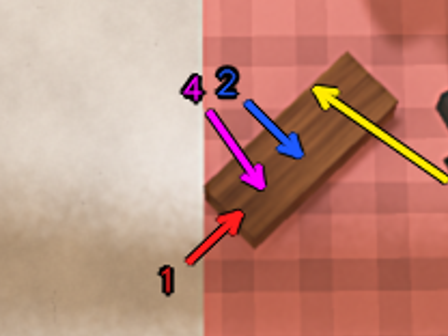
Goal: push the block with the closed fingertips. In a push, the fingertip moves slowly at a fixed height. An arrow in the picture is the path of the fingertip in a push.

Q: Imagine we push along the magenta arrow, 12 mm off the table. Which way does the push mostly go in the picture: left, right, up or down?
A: down

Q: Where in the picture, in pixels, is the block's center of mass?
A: (300, 150)

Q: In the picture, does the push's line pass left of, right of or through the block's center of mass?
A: Left of it

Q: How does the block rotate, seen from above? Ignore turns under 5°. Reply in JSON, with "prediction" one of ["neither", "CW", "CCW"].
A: {"prediction": "CCW"}
